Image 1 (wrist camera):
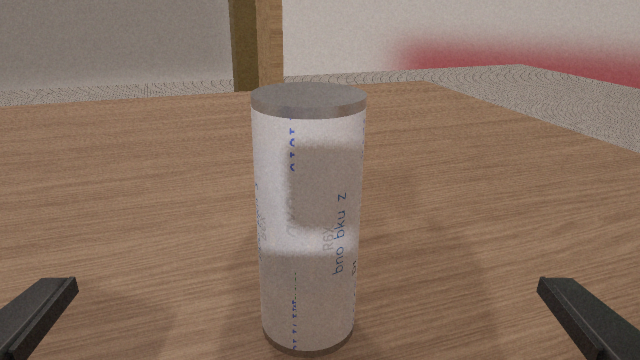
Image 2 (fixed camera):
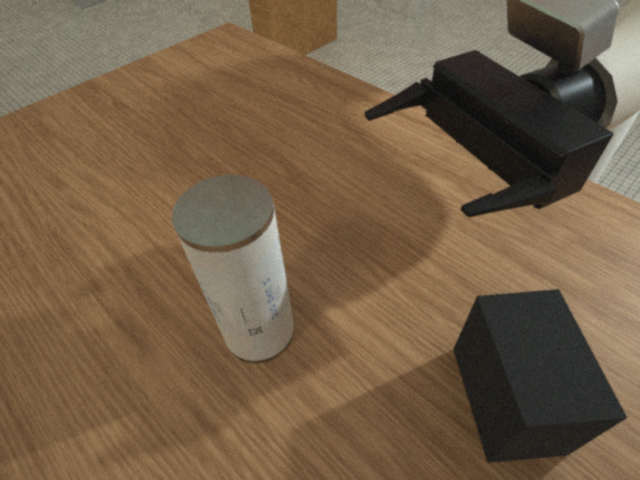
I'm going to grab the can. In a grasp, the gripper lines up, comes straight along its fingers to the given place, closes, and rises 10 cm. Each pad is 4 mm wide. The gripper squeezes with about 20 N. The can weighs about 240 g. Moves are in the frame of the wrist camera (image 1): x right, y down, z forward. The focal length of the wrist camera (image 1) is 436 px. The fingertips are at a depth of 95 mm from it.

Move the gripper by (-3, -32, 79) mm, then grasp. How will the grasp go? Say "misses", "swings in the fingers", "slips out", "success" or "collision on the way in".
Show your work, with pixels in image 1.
Open fingertips: (180, 155) and (430, 156)
Their height above the table: 116 mm
Way in: clear.
Between the pads: nothing. They close 8 mm short of it.
Answer: misses
